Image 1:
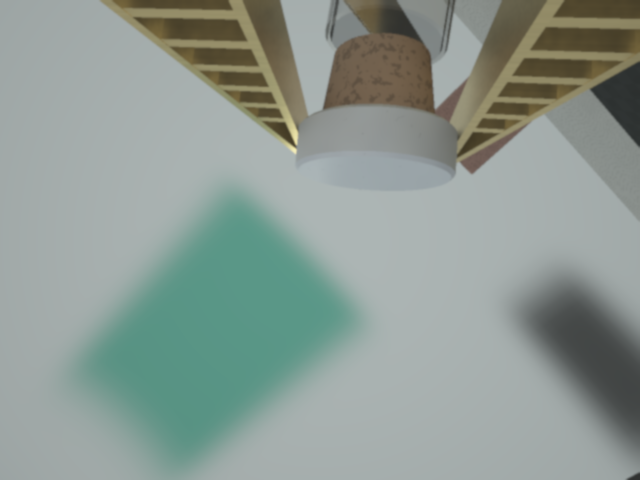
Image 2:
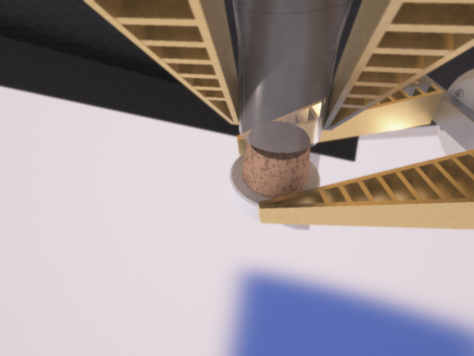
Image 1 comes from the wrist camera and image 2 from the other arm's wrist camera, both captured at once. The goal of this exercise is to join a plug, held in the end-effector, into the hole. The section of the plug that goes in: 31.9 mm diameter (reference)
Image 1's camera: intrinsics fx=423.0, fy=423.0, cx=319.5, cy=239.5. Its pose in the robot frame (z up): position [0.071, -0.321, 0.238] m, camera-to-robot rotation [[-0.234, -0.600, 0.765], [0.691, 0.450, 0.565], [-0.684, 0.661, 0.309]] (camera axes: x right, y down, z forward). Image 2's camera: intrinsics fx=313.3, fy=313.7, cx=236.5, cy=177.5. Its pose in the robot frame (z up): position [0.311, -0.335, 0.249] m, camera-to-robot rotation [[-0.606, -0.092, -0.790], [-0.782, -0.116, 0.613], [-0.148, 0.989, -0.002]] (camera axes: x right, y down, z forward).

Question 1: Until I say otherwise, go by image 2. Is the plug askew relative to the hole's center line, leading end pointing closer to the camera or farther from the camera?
closer

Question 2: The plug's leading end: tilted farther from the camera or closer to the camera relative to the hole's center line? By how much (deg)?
closer, 5°

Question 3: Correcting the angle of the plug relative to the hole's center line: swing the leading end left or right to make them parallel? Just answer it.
left

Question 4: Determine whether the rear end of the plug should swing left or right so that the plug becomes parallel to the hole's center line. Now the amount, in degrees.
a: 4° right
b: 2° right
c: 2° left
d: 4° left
b

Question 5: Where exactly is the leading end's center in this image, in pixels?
(279, 139)

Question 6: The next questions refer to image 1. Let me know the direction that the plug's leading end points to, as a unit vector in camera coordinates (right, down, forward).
[0.08, -0.99, 0.06]

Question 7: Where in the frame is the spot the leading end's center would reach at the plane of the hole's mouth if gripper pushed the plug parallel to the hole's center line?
(384, 42)

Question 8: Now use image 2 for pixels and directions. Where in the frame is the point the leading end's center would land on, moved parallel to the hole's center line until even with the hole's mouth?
(280, 129)

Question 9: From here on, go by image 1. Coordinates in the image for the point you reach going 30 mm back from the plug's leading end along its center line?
(374, 161)

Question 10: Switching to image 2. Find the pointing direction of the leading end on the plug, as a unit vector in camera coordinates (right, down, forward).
[0.00, -0.70, -0.71]

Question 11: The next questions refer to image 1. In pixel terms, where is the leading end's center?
(381, 59)

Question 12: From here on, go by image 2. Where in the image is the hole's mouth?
(279, 129)

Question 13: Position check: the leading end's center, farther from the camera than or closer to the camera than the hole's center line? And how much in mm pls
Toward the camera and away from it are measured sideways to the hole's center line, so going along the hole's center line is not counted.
closer, 0.2 mm

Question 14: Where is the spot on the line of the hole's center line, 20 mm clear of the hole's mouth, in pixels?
(276, 165)

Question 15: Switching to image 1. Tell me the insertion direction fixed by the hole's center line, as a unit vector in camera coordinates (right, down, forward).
[0.17, -0.98, 0.05]

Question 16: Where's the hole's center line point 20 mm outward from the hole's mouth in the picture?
(373, 110)

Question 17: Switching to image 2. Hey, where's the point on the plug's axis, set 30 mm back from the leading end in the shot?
(273, 185)

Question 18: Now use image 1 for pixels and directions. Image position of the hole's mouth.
(385, 43)
